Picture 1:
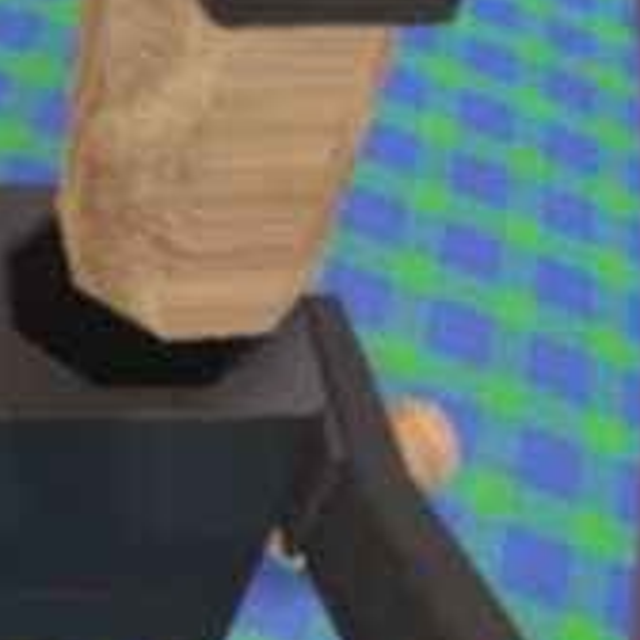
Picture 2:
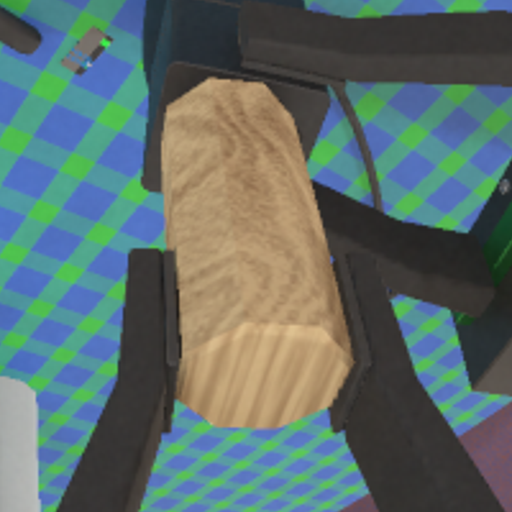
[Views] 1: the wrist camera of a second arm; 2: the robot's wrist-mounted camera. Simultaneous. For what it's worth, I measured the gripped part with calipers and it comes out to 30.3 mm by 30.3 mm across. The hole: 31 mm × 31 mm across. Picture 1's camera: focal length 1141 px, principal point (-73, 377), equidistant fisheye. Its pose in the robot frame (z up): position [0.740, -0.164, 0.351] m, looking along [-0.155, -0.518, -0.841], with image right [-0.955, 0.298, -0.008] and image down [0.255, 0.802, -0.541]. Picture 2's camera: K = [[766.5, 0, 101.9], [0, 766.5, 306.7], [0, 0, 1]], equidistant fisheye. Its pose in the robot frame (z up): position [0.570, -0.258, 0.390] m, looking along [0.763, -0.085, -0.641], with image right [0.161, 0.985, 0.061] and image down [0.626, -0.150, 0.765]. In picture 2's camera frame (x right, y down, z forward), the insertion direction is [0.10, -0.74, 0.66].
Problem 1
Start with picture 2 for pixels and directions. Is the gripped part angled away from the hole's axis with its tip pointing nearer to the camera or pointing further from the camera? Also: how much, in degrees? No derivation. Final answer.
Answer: nearer, 1°
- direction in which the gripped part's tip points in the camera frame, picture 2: [0.02, -0.76, 0.65]
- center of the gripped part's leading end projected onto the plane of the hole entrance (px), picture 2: (225, 122)
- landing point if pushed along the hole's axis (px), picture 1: (182, 268)
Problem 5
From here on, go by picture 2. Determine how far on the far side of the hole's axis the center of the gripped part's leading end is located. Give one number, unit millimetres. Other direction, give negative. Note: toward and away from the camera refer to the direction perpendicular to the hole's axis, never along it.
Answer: -7
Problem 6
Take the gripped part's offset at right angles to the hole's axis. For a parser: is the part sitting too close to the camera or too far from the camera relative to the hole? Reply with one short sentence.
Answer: It is too close to the camera.
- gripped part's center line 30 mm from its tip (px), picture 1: (231, 45)
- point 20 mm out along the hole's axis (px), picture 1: (159, 154)
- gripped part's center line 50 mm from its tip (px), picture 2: (249, 283)
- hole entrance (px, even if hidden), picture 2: (232, 144)
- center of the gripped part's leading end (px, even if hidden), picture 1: (187, 245)
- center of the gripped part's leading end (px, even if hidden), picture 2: (225, 130)
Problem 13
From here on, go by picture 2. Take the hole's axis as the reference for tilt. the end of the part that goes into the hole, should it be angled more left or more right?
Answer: right
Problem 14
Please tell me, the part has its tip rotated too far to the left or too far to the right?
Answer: Too far to the left.
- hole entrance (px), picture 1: (137, 286)
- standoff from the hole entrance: 4 mm
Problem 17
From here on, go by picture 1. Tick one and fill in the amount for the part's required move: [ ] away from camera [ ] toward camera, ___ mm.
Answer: Toward camera, 5 mm
